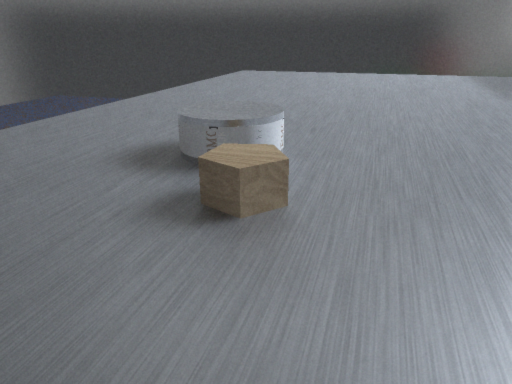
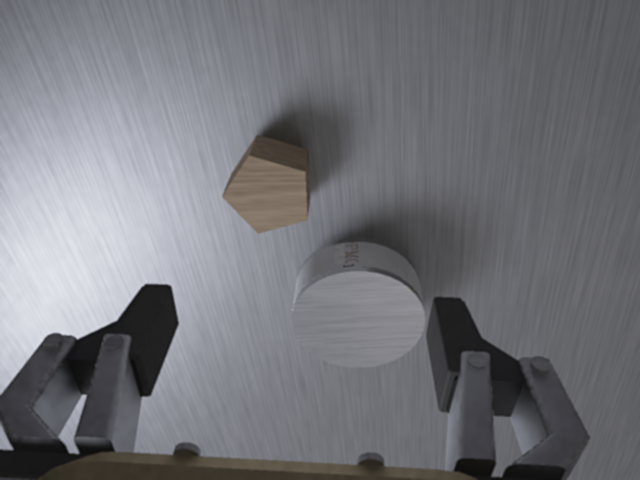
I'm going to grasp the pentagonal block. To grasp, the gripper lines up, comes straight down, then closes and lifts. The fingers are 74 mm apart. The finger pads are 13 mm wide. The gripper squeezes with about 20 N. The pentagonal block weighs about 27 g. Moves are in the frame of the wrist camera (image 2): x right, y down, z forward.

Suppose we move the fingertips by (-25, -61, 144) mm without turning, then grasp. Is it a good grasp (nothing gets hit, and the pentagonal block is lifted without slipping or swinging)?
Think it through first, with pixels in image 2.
Open fingertips: (204, 167) and (331, 172)
Their height above the table: 8 mm
Way in: clear.
The fingers overlap it by 20 mm from their tips.
Width at the pads: 46 mm
Once gripped, the pads press on it about 20° from head-on.
Weight: about 27 g
Center of mass: (271, 184), 7 mm horizontally from the middle of where it's gripped
The pads can hold that.
Answer: Yes

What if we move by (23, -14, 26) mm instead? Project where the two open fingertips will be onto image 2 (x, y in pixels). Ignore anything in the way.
(265, 255) and (480, 265)

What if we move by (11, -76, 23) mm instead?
(227, 70) and (446, 78)

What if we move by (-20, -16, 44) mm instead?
(156, 248) and (349, 257)

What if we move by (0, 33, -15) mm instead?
(160, 435) and (441, 450)

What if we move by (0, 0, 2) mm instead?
(177, 303) and (427, 315)

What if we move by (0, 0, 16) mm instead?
(190, 298) and (417, 308)
